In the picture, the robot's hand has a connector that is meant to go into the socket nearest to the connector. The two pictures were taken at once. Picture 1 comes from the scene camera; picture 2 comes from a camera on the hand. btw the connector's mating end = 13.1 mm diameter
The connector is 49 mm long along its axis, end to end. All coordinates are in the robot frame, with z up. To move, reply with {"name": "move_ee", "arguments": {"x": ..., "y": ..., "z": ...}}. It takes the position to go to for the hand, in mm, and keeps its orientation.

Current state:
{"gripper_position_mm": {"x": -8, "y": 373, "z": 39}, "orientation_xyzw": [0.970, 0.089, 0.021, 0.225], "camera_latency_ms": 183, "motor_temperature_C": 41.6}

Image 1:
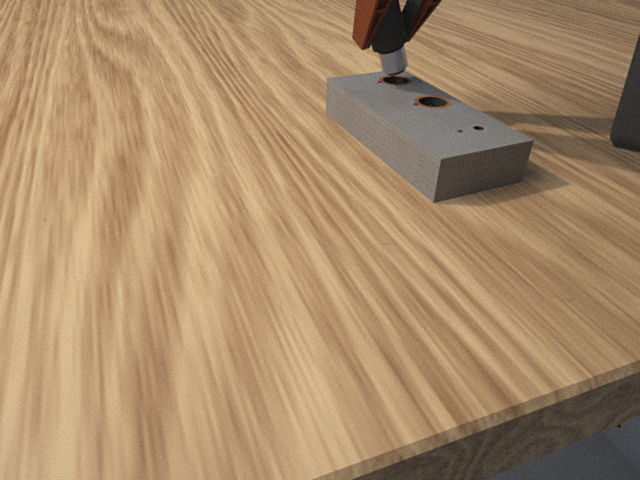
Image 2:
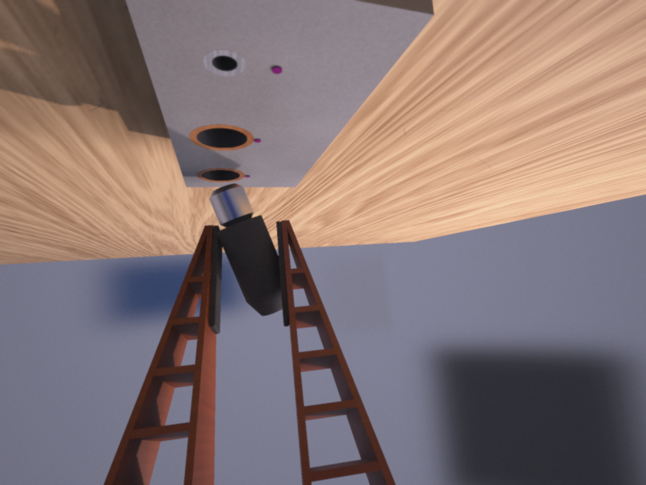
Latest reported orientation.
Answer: [0.970, 0.089, 0.021, 0.225]
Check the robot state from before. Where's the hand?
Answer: {"x": -8, "y": 373, "z": 39}
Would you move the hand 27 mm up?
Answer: {"name": "move_ee", "arguments": {"x": -8, "y": 373, "z": 66}}
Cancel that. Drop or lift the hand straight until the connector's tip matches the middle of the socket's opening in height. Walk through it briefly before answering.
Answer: Now at {"x": -8, "y": 373, "z": 39}
Move by {"x": 0, "y": 0, "z": -5}
x: -8 + 0 = -8
y: 373 + 0 = 373
z: 39 - 5 = 34
Answer: {"name": "move_ee", "arguments": {"x": -8, "y": 373, "z": 34}}
